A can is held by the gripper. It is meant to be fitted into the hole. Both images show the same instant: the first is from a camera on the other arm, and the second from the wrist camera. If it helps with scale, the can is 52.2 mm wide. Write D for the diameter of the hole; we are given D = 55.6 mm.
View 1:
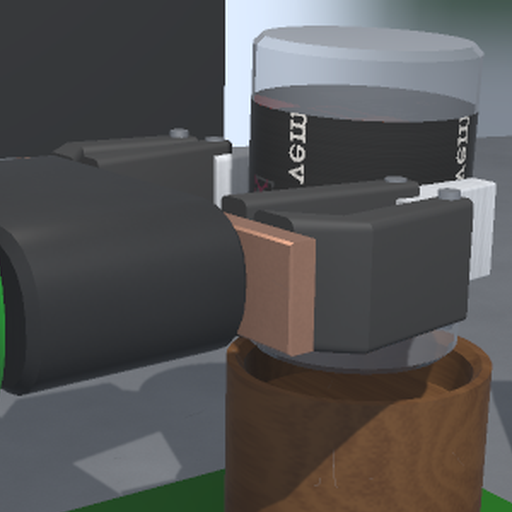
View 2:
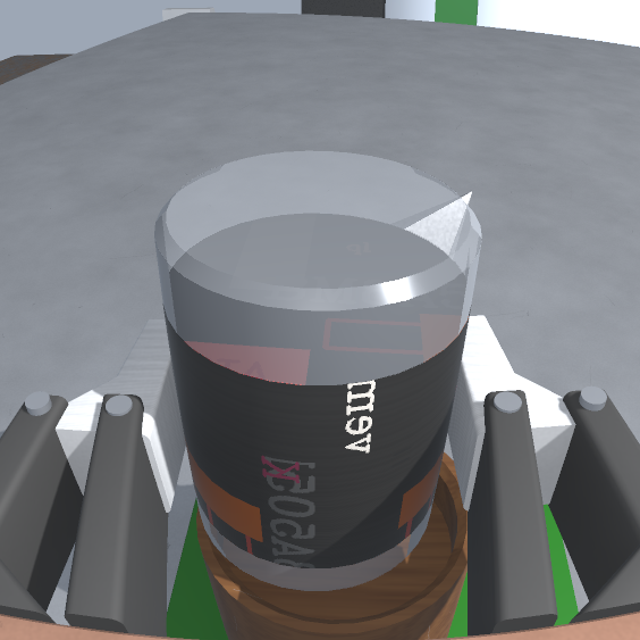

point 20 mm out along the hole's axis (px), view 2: x=336, y=451
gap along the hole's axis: 3 mm

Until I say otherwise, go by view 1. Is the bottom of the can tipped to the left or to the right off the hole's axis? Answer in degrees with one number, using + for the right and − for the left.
-1
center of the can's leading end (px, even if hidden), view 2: x=315, y=497
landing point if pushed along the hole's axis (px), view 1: x=349, y=350

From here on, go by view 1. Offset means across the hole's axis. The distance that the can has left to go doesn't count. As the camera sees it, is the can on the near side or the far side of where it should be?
the far side

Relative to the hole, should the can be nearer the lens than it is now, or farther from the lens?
Nearer
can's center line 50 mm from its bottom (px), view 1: x=362, y=135
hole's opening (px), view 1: x=358, y=356
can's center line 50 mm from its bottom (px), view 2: x=316, y=319

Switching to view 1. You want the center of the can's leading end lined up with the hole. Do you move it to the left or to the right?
right

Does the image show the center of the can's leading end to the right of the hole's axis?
no
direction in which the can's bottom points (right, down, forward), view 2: [-0.04, 0.87, 0.50]
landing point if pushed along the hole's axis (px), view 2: x=315, y=505

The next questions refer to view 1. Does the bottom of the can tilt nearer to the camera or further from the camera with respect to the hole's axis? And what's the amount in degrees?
further, 1°
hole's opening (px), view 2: x=336, y=509
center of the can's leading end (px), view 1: x=349, y=338
